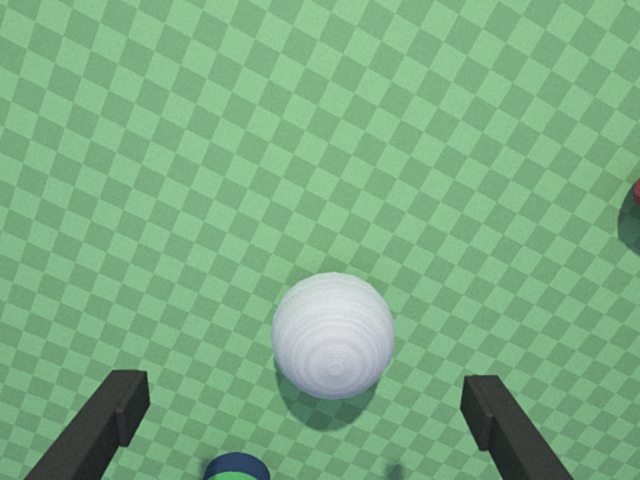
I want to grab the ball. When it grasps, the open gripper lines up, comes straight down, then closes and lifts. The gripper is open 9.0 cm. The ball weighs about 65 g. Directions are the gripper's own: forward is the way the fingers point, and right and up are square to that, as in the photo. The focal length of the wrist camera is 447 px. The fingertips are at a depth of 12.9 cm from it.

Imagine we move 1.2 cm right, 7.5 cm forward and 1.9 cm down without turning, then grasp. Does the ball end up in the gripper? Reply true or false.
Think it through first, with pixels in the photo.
Open fingertips: (236, 321) and (431, 325)
Their height above the table: 3.6 cm
Way in: clear.
The fingers overlap it by 2.3 cm from their tips.
Width at the pads: 5.5 cm
Once gripped, the pads press on it about 15° from head-on.
Weight: about 65 g
Center of mass: (332, 333), 0.9 cm horizontally from the middle of where it's gripped
The pads can hold that.
Answer: true

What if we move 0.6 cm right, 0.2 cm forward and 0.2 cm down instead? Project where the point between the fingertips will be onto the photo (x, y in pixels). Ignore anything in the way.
(327, 391)

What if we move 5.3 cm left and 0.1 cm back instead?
(118, 389)

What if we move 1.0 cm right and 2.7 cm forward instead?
(337, 341)

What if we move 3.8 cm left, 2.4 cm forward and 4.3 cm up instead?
(187, 220)
